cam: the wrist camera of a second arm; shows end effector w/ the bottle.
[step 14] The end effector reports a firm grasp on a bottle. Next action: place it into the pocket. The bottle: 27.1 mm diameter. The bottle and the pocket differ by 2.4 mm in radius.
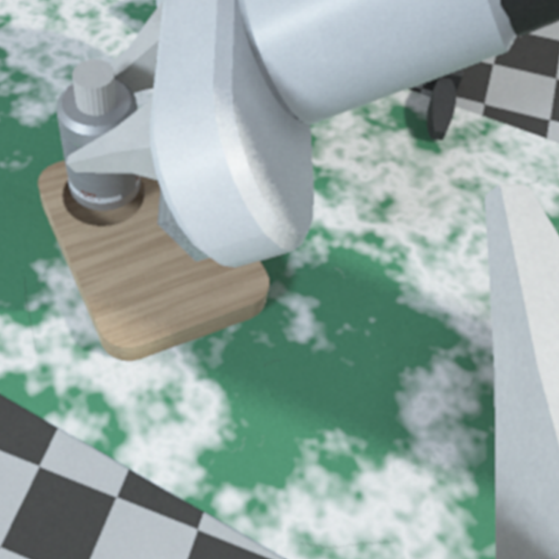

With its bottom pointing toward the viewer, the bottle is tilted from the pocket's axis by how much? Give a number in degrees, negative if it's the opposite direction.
-1

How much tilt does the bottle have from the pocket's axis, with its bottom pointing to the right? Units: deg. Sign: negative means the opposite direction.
0

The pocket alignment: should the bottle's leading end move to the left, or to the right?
left

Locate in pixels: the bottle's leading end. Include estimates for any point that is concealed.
[105, 185]

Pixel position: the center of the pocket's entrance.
[103, 193]

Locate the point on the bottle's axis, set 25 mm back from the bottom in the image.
[100, 141]

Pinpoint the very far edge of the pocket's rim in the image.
[100, 162]

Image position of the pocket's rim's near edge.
[106, 226]

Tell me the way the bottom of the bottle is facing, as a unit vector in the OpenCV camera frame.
[0.02, 0.53, 0.85]

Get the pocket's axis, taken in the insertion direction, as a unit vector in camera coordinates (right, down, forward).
[0.02, 0.55, 0.83]

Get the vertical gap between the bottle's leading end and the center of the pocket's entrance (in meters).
0.002 m

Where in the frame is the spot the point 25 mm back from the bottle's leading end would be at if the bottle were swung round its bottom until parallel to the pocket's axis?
[100, 139]

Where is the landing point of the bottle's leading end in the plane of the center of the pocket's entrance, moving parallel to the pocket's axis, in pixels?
[105, 189]
